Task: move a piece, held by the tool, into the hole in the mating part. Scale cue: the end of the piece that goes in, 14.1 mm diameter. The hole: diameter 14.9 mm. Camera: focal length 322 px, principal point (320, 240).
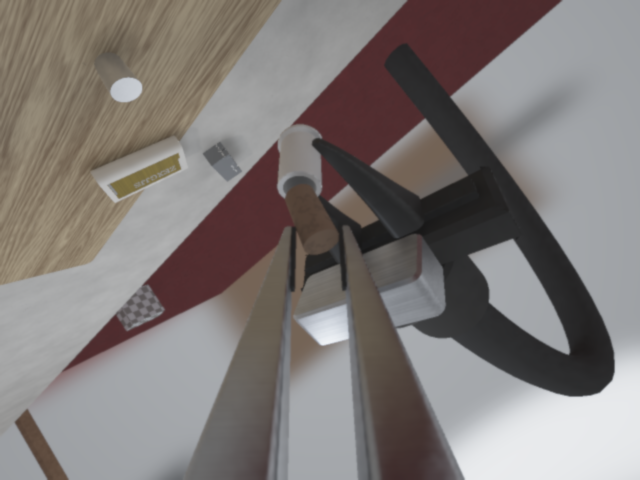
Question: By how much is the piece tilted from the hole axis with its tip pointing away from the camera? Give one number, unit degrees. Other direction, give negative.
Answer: 2
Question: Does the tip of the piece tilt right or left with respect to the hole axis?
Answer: left
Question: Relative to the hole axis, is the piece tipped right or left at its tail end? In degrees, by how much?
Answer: right, 19 deg
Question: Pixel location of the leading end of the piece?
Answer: (299, 195)
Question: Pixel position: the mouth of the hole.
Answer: (299, 188)
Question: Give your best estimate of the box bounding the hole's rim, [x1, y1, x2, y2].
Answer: [282, 175, 316, 200]
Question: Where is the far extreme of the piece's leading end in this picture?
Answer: (299, 206)
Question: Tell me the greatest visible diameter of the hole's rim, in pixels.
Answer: 34 px
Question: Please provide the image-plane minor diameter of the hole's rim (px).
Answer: 24 px
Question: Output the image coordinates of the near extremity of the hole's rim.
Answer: (300, 175)
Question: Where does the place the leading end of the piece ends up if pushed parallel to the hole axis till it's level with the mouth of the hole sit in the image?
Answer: (299, 188)
